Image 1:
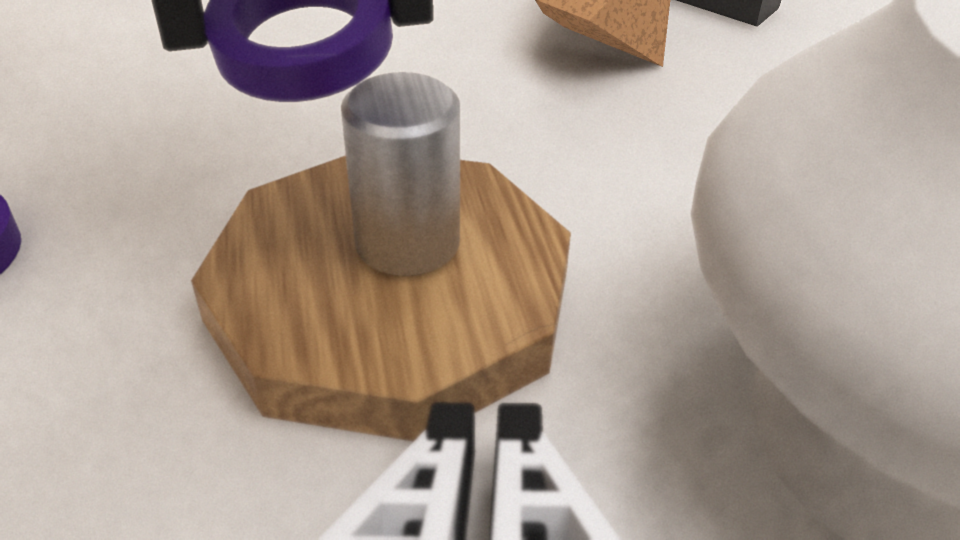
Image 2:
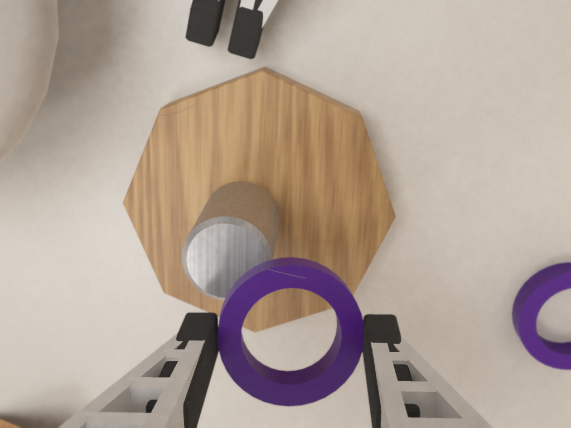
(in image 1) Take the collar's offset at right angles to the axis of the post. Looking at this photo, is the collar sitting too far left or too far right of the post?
It's sitting too far left.
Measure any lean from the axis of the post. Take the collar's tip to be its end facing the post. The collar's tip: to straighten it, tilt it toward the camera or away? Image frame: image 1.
Toward, by 9.1°.
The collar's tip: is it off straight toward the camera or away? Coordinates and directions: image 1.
Away, by 9.1°.
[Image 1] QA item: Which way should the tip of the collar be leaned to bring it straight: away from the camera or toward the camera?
The tip should be leaned 9.1° toward the camera.
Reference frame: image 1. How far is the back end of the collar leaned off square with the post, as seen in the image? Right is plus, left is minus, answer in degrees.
-5.2°
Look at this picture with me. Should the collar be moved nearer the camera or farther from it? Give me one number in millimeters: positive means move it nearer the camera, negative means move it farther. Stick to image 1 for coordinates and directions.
+10 mm
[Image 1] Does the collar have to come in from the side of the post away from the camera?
Yes
